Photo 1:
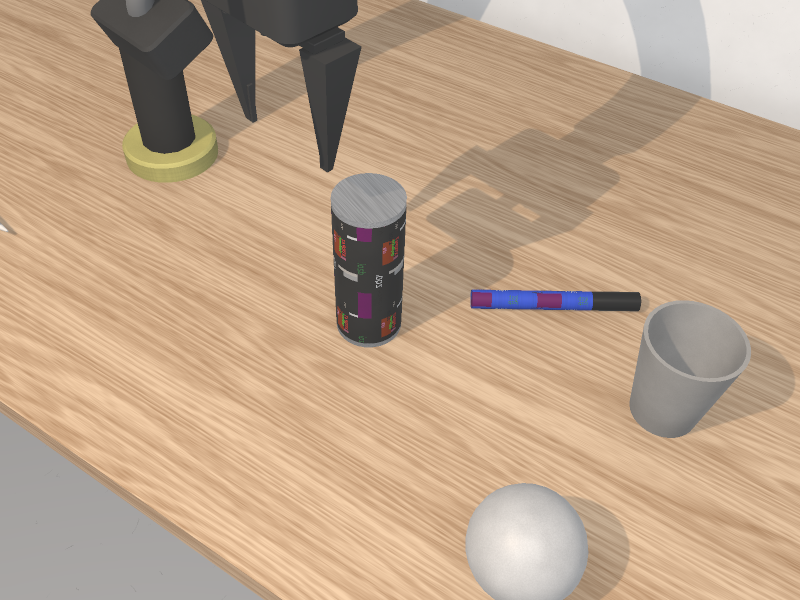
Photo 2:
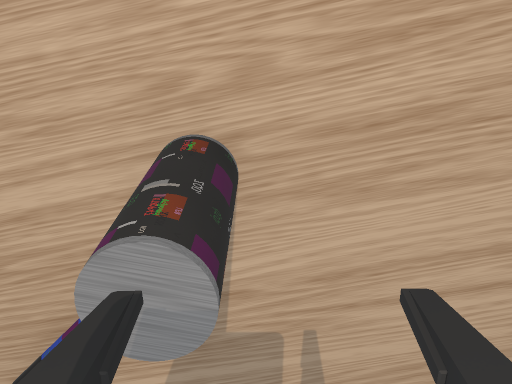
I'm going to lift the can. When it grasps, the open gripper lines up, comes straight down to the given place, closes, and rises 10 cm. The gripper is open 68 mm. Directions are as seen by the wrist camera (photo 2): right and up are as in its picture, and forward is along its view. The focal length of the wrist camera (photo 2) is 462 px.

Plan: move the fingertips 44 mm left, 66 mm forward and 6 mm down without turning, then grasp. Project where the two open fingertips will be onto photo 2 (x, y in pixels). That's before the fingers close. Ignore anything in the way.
(76, 273) and (242, 272)

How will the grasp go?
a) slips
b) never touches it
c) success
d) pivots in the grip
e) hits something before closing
c
